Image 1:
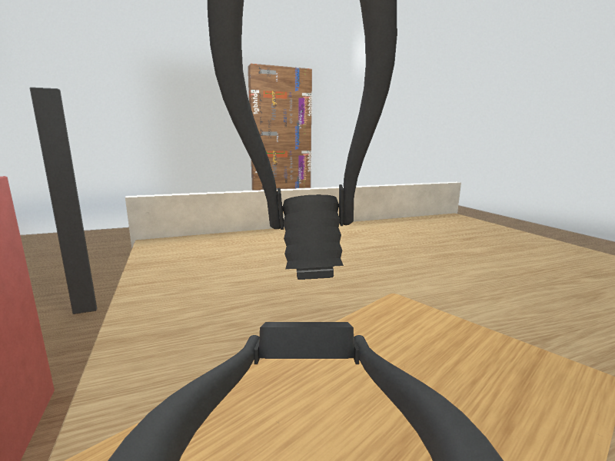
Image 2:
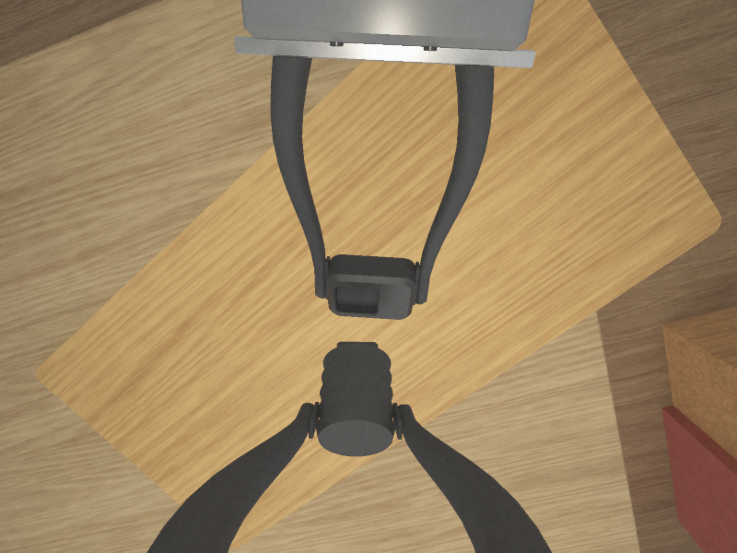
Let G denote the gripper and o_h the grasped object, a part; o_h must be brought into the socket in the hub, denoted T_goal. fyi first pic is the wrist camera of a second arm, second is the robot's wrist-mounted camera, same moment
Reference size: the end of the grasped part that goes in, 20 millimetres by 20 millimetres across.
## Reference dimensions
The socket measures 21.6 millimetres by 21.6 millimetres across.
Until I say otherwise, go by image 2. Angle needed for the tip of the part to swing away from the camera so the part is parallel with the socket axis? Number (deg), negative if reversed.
-11
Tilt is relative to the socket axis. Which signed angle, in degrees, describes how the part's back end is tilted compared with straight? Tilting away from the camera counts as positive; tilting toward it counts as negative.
-11°
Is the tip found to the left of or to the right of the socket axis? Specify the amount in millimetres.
2.9 mm right
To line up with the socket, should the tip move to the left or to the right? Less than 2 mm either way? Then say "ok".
left
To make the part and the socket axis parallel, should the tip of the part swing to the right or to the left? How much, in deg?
3° right
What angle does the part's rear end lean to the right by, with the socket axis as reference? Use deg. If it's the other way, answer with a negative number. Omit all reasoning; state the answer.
3
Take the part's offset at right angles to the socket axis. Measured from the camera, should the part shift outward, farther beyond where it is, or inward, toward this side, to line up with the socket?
Inward
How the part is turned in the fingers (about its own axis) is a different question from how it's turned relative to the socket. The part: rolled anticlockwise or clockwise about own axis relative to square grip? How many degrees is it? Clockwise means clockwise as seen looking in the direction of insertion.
0°
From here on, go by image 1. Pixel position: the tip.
(315, 278)
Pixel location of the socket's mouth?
(320, 322)
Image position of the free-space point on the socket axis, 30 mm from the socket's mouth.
(319, 264)
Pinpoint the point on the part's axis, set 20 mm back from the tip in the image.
(312, 242)
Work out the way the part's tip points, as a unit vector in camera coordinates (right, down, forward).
[0.06, 0.99, -0.11]
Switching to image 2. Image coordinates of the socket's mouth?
(356, 301)
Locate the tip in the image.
(357, 355)
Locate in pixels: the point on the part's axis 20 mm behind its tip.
(356, 388)
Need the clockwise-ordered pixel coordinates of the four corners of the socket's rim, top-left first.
(334, 287), (378, 289), (376, 315), (336, 313)
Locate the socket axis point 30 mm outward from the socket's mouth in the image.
(351, 352)
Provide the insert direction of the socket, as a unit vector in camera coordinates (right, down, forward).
[0.06, -0.74, 0.67]
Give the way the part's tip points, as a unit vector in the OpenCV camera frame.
[-0.01, -0.61, 0.79]
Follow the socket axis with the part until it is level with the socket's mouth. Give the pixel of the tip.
(360, 314)
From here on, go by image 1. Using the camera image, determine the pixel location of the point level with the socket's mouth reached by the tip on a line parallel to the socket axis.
(315, 323)
